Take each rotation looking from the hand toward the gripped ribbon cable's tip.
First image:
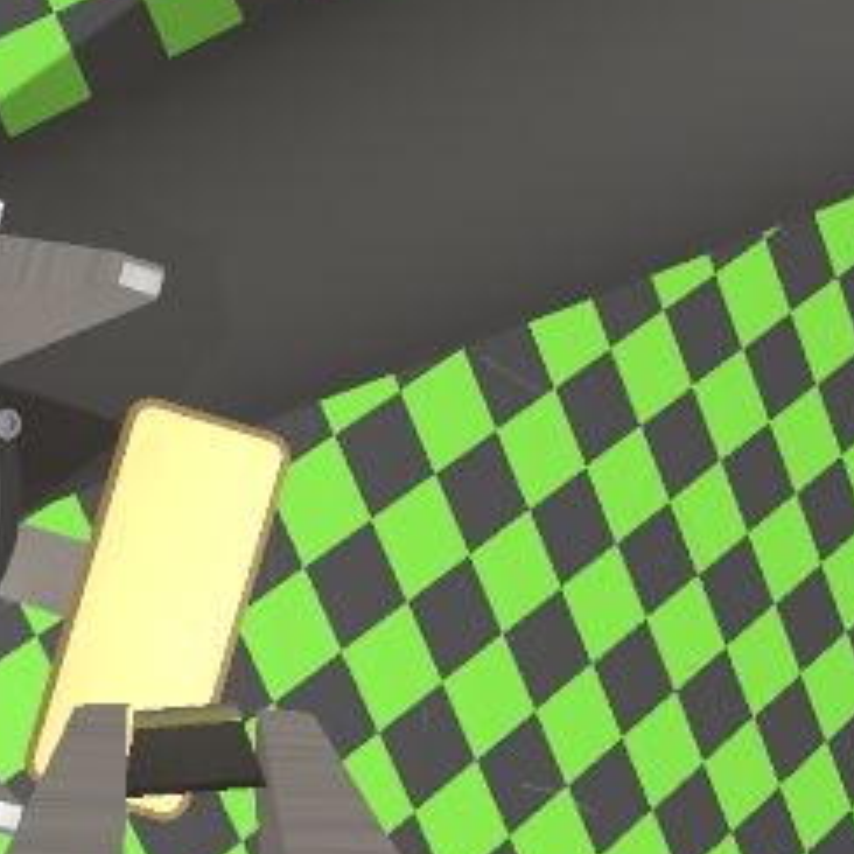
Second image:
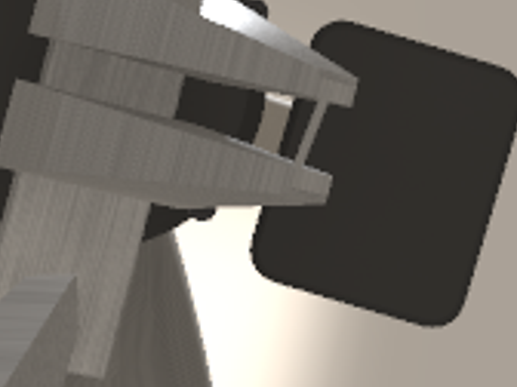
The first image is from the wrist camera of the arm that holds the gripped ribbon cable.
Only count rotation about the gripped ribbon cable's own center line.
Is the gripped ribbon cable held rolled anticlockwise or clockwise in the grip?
anticlockwise
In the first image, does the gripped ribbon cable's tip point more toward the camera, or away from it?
away
